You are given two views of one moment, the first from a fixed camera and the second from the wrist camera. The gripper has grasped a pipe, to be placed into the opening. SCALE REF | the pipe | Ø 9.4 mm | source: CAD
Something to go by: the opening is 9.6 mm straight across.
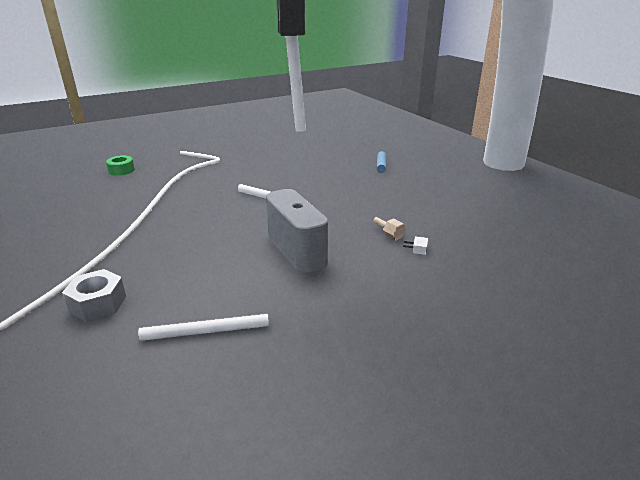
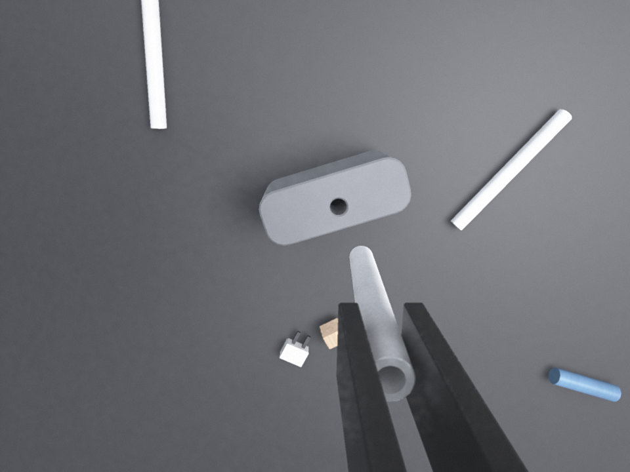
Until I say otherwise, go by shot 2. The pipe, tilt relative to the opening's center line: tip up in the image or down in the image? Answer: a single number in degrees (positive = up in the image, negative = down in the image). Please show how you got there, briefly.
Tip at [361, 257]
50 mm back along its center line: [370, 298]
If it were straight, that would be at [383, 311]
The difference has a component of 13.2 px up in the image
At about 3.13 px/mm, that's 13.2 / 3.13 = 4.2 mm
Its back end leans asin(4.2 / 50) = 5° that way, so its tip points down in the image
So: -5

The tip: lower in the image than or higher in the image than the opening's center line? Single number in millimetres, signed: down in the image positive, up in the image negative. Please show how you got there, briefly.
Tip at [361, 257], opening at [338, 207]
Gap along the axis ≈ 71.8 mm
Pushed straight in, it lands at [344, 216]
Its miss has a component of 9.1 px down in the image
Scale that way ≈ 1.74 px/mm
Offset = 9.1 / 1.74 = 5.2 mm
So: 5.2

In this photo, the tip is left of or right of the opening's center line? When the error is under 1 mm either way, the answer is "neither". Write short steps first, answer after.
Tip at [361, 257], opening at [338, 207]
Gap along the axis ≈ 71.8 mm
Pushed straight in, it lands at [344, 216]
Its miss has a component of 6.4 px right
Scale that way ≈ 1.78 px/mm
Offset = 6.4 / 1.78 = 3.6 mm
So: right
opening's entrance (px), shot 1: [297, 205]
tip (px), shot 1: [300, 129]
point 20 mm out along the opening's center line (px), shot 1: [297, 186]
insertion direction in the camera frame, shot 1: [0.00, 0.86, 0.51]
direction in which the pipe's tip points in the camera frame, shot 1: [0.07, 0.81, 0.58]
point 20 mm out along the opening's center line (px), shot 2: [341, 215]
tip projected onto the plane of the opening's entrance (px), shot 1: [302, 203]

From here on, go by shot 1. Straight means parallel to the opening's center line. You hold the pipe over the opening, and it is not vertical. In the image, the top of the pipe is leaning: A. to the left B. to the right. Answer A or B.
A

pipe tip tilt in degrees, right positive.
4
